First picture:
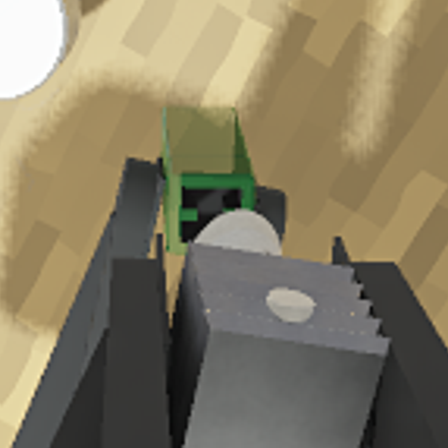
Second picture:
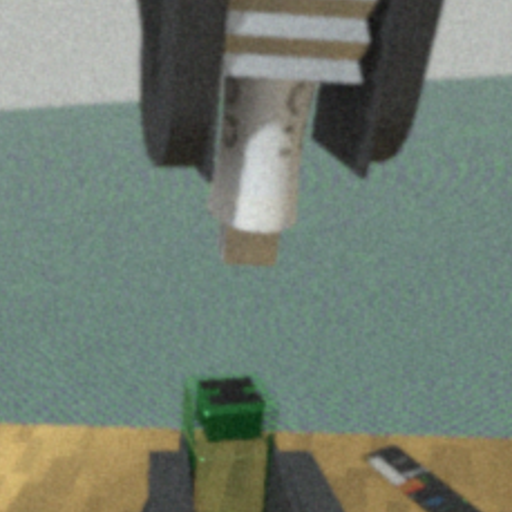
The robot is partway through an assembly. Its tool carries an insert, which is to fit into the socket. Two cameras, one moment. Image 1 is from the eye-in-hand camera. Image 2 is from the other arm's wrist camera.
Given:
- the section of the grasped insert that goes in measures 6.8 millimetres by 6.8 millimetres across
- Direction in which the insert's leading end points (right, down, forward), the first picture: [-0.02, -0.42, 0.91]
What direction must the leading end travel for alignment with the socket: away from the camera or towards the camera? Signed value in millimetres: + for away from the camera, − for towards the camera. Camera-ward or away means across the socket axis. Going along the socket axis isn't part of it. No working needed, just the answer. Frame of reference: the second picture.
-1.7
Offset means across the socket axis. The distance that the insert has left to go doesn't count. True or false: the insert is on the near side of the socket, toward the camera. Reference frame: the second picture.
False
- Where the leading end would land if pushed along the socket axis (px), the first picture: [215, 204]
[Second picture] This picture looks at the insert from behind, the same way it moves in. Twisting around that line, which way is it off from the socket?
Clockwise.
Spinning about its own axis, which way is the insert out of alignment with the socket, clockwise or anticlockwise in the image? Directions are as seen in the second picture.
It's out clockwise.
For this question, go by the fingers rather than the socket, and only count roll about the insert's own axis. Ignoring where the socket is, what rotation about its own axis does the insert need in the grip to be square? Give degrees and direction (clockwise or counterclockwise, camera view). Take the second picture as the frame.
9° counterclockwise
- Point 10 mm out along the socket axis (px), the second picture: [238, 324]
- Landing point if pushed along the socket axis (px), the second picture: [231, 385]
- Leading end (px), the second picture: [245, 256]
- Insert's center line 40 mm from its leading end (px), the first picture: [273, 429]
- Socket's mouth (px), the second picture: [231, 391]
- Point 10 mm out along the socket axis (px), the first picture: [216, 244]
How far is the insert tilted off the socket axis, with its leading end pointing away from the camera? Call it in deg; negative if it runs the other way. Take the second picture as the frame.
-1
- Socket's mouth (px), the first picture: [210, 216]
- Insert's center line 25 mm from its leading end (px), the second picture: [273, 44]
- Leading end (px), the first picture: [226, 258]
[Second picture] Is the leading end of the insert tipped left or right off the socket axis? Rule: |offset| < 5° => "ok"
ok
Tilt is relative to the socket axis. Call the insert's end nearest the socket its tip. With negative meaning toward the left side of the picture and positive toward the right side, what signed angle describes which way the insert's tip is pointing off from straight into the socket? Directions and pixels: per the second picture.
-2°
